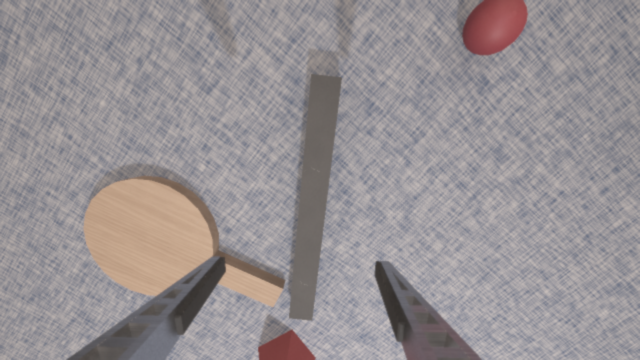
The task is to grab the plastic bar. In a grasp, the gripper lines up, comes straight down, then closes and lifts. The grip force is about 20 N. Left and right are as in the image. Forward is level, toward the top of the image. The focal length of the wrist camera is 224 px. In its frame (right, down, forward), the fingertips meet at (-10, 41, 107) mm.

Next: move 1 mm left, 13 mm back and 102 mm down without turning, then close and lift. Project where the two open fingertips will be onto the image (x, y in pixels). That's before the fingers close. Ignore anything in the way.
(273, 210) and (349, 212)

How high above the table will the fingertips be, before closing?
18 mm

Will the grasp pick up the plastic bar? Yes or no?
Yes

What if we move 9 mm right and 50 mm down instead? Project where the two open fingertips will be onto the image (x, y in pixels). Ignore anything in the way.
(268, 221) and (371, 223)

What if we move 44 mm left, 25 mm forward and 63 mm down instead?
(199, 180) and (296, 183)

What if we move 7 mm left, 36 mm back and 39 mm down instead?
(245, 275) and (348, 278)

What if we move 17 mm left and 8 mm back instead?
(193, 277) and (339, 282)

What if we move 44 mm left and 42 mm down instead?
(186, 225) and (293, 227)

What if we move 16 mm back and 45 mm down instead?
(256, 244) and (358, 247)

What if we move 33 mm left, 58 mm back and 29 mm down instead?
(204, 313) and (310, 316)

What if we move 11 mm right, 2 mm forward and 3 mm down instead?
(250, 256) and (395, 260)
